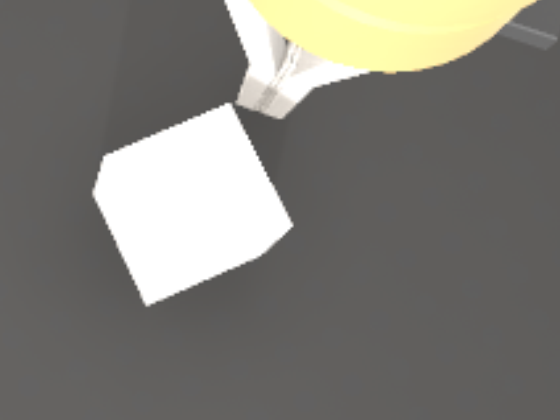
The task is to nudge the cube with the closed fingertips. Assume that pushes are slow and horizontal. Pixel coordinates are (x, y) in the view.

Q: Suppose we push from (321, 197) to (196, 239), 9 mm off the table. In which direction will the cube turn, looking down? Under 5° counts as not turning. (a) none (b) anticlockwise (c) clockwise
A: c
